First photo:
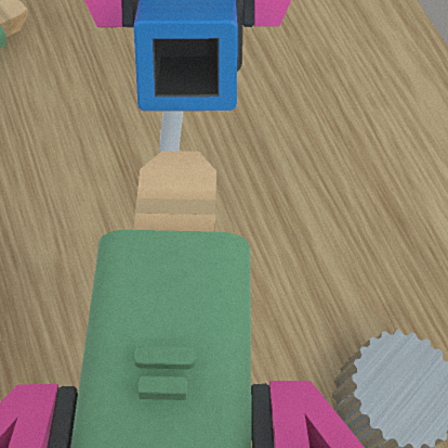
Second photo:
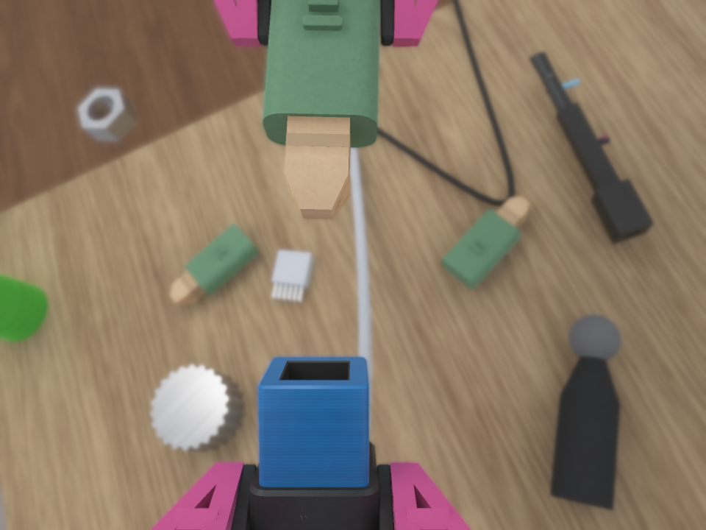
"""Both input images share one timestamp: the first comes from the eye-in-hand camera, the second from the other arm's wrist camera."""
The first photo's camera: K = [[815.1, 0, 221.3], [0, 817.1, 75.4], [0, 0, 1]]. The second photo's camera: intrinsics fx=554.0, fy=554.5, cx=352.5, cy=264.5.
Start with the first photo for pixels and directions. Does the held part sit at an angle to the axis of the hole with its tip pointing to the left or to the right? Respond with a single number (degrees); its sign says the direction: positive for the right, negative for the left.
0
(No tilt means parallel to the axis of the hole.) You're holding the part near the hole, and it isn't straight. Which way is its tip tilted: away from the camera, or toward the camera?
toward
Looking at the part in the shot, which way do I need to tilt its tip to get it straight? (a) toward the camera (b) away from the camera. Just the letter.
b
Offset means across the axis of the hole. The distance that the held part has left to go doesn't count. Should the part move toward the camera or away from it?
toward
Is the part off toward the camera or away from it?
away
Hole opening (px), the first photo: (186, 68)
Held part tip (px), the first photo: (181, 161)
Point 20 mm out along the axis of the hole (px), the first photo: (182, 133)
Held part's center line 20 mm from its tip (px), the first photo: (172, 297)
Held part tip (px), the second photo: (316, 214)
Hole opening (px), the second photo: (316, 369)
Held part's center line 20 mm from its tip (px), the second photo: (322, 100)
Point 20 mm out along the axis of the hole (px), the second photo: (315, 245)
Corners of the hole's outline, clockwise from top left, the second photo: (288, 361), (348, 361), (347, 379), (280, 379)
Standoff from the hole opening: 24.8 mm
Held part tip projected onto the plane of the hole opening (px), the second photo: (317, 366)
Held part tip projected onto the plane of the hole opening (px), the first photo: (185, 76)
